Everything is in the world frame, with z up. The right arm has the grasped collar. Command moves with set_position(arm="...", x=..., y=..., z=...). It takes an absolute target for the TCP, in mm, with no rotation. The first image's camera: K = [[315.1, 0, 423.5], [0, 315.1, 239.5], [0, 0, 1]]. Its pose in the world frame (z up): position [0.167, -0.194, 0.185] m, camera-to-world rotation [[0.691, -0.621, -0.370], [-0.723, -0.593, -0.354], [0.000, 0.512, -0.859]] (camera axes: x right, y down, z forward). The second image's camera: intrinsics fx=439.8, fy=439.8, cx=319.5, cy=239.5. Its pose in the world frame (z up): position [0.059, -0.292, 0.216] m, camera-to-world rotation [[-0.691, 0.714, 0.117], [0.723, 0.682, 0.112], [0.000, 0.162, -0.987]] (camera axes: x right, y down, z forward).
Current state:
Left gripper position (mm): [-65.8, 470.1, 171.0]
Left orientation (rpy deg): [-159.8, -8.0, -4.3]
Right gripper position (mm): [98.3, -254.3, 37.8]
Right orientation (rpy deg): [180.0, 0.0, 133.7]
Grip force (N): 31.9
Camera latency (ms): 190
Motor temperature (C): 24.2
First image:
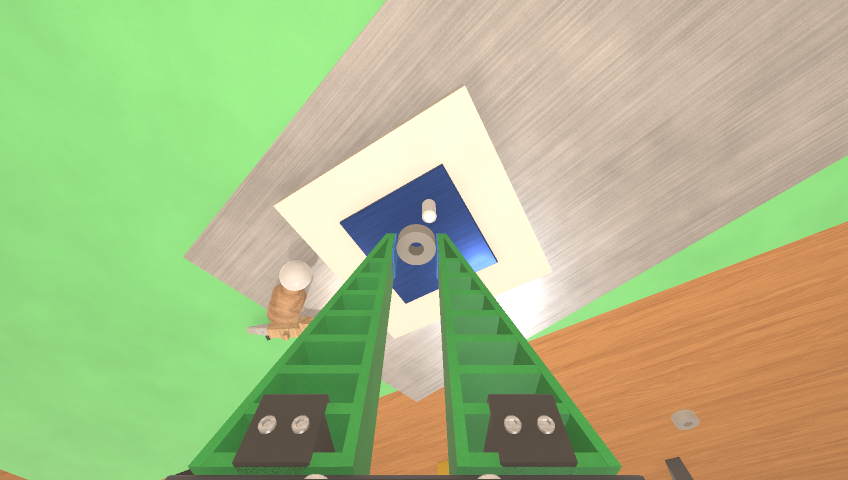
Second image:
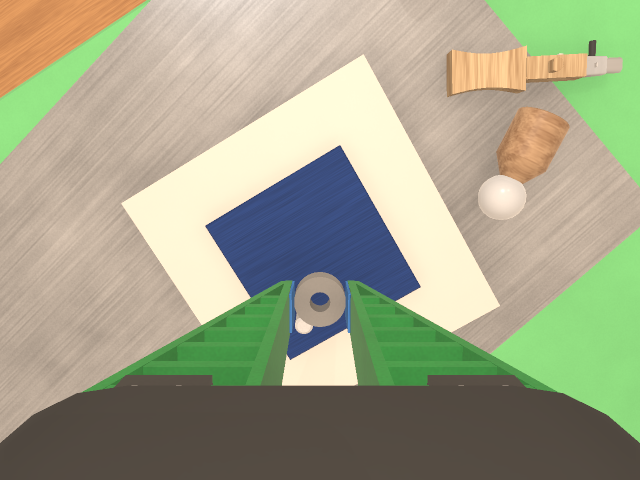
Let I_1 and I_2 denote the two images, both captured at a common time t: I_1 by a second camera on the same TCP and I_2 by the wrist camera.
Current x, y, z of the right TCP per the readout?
[98.3, -254.3, 37.8]
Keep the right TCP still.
set_position(arm="right", x=98.3, y=-254.3, z=37.8)
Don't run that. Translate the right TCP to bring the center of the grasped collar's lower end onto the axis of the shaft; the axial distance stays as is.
set_position(arm="right", x=113.2, y=-249.7, z=37.8)
